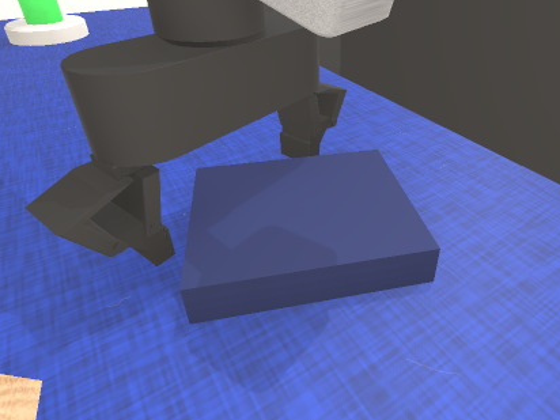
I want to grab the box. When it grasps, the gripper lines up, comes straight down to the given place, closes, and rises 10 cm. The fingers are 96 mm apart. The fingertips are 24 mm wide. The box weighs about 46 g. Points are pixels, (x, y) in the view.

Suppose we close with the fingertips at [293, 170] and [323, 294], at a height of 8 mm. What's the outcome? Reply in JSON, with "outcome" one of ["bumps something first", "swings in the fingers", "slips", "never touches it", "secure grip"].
{"outcome": "secure grip"}
